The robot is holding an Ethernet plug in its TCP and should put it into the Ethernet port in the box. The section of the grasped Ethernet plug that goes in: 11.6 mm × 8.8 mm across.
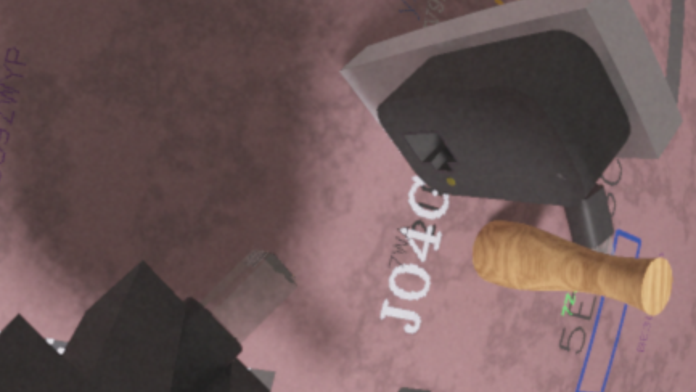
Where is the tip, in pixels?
(274, 263)
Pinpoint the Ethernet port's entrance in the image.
(429, 148)
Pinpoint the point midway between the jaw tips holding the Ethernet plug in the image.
(179, 351)
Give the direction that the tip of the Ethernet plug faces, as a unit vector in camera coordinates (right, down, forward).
[0.71, -0.70, 0.09]
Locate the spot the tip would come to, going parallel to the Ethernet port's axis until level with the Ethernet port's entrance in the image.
(413, 126)
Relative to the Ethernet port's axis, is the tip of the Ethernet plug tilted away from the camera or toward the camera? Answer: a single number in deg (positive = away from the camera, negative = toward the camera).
0
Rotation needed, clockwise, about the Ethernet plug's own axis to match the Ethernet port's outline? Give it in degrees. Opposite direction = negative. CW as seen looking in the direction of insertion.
+5
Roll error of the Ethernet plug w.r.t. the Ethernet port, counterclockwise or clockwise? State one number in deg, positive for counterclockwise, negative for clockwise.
+5
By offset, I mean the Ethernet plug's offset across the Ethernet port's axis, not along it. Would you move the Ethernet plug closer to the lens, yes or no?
No
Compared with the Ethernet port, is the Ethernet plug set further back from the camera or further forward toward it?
Further forward
